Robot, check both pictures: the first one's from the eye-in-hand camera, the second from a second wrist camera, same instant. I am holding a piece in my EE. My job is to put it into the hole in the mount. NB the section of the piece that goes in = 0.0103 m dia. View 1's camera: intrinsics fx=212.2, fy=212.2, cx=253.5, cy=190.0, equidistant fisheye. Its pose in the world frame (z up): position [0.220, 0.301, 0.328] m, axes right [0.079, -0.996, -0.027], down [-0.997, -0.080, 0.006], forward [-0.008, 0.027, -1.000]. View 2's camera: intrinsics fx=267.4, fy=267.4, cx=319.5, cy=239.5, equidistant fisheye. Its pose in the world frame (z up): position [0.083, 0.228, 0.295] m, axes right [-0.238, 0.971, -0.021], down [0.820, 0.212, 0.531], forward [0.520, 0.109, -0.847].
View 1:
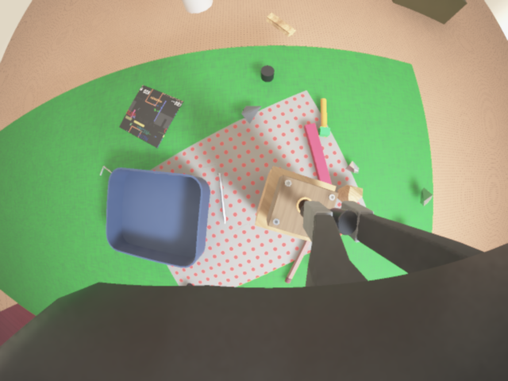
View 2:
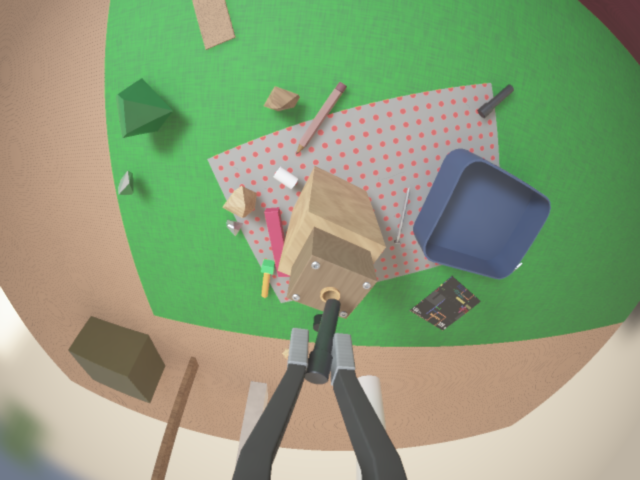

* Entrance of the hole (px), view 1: [305, 205]
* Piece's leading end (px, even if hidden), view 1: [305, 211]
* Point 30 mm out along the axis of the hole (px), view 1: [314, 209]
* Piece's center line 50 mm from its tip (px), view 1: [339, 220]
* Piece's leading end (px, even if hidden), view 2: [333, 302]
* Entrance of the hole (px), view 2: [330, 296]
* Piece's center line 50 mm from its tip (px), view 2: [319, 364]
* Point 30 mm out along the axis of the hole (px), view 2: [330, 329]
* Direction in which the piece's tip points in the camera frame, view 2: [0.19, -0.49, 0.85]
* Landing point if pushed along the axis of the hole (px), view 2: [333, 293]
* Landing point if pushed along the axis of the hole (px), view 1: [303, 209]
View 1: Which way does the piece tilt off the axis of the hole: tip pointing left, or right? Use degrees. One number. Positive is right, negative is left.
-10
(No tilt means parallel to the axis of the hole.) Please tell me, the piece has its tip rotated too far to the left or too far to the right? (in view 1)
Too far to the left.
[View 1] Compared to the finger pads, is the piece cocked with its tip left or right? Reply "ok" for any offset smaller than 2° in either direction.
Left
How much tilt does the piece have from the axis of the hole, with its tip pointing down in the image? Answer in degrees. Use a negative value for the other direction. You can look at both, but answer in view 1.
0
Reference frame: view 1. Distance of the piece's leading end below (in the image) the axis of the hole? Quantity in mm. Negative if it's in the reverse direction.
3.2
